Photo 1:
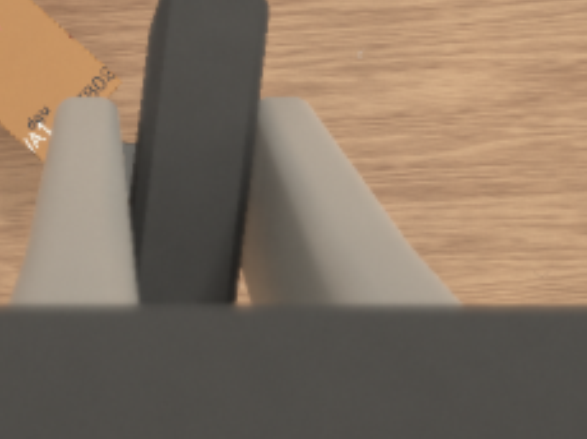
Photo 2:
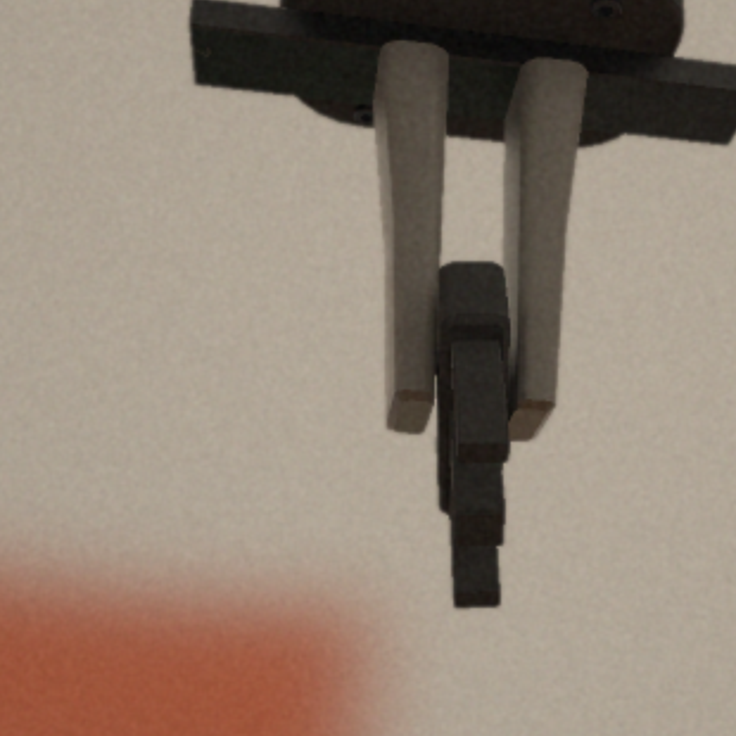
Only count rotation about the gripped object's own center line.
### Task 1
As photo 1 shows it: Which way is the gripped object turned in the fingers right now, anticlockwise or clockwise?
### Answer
Clockwise
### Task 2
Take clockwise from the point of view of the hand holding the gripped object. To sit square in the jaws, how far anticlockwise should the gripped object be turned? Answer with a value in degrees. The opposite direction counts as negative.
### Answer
7
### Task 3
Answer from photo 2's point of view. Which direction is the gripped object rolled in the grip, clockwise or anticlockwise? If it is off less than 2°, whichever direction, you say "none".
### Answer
Anticlockwise
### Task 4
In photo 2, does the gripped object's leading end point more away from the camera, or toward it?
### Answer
Toward
